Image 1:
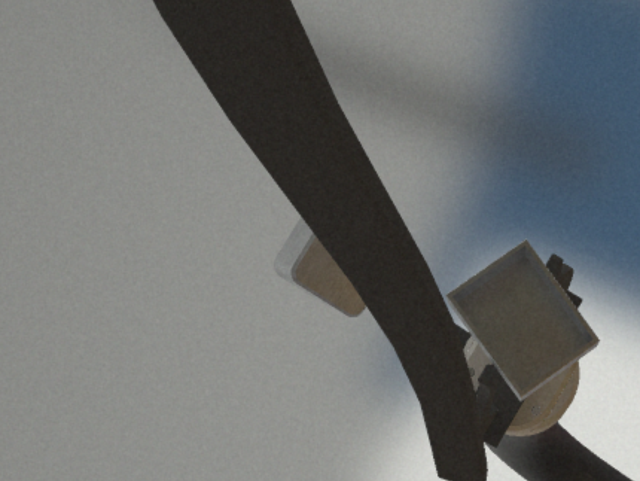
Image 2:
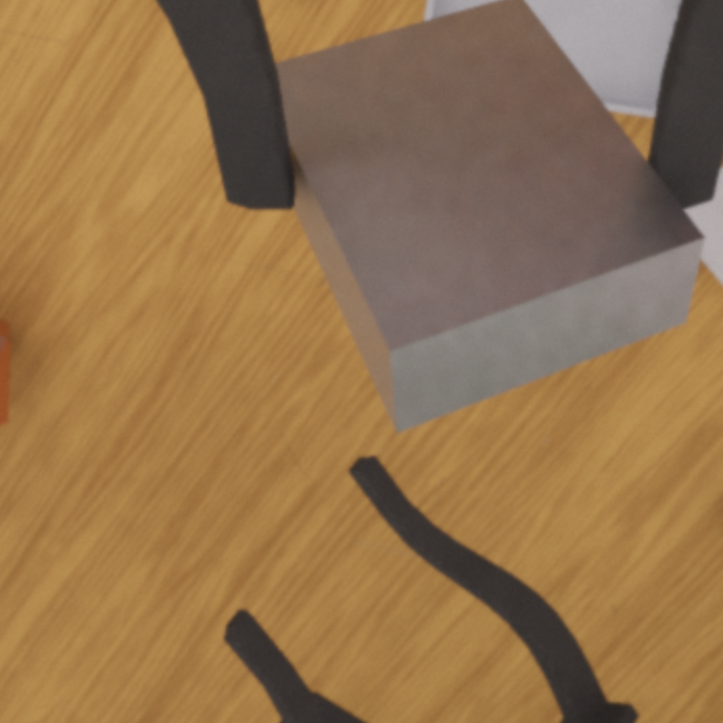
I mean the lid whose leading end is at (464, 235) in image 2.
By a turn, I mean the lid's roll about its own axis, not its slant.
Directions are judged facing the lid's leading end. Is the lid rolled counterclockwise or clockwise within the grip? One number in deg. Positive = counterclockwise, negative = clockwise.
-24
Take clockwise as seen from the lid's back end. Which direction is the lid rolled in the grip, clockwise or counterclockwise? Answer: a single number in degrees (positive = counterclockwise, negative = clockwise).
24
